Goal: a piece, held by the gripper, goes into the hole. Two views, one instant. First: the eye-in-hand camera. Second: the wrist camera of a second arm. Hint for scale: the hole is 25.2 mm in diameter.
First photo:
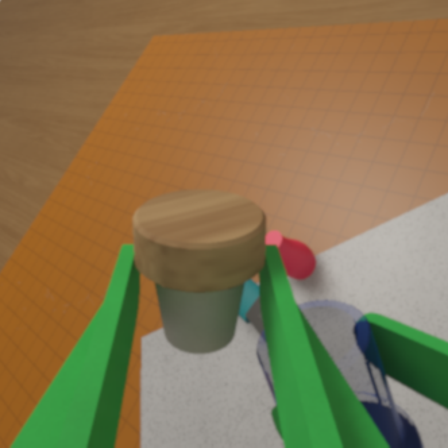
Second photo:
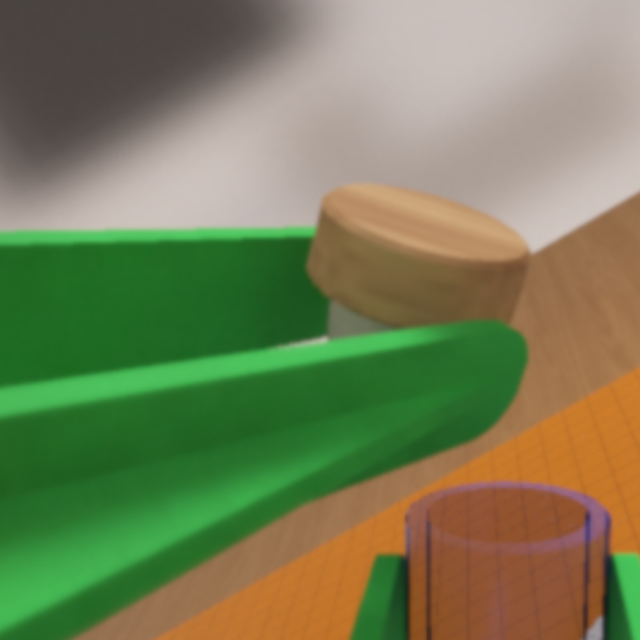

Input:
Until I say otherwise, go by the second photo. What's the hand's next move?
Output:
Tilt the piece's rear end 15 deg to the left and 14 deg further from the camera, pivoting on its leading end. Move the piece 21 mm to the right and 19 mm nearer to the camera. Then push it straight in.

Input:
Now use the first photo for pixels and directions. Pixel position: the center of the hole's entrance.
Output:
(311, 336)

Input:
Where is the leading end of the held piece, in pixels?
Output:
(199, 330)

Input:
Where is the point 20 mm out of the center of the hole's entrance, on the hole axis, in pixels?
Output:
(289, 274)

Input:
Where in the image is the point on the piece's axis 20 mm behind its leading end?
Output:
(199, 264)

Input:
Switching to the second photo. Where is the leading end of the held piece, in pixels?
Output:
(379, 410)

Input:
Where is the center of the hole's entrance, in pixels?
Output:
(508, 512)

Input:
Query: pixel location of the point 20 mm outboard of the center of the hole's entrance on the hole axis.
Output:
(509, 386)

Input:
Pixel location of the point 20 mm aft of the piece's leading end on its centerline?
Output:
(407, 304)

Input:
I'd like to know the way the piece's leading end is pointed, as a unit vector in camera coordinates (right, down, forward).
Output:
[-0.28, 0.89, 0.35]

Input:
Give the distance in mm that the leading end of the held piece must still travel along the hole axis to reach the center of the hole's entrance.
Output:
12 mm

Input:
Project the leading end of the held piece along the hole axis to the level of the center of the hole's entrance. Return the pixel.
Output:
(380, 476)

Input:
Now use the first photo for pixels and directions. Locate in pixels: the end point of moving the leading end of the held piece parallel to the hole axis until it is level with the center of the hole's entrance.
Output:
(213, 364)
